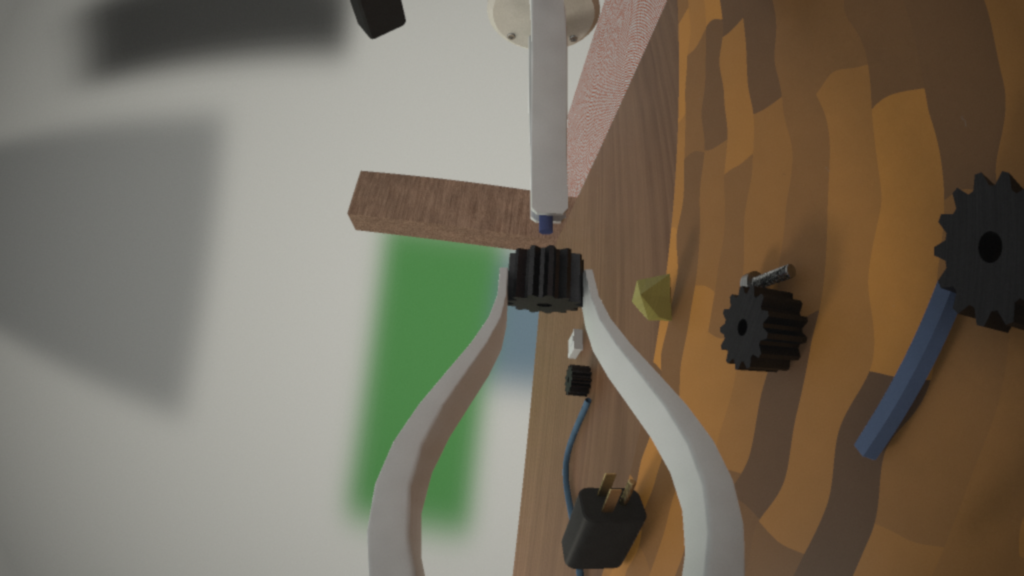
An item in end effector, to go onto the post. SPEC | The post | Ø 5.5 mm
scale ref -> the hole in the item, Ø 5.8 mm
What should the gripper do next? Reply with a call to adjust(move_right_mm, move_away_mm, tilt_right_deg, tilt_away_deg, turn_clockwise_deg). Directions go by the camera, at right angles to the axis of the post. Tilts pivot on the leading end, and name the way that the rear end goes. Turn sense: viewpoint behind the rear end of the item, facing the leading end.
adjust(-0.1, 2.5, 2, 1, 0)
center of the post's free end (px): (546, 232)
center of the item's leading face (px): (546, 258)
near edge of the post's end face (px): (546, 229)
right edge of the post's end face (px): (553, 232)
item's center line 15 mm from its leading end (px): (544, 296)
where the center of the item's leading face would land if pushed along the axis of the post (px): (546, 229)
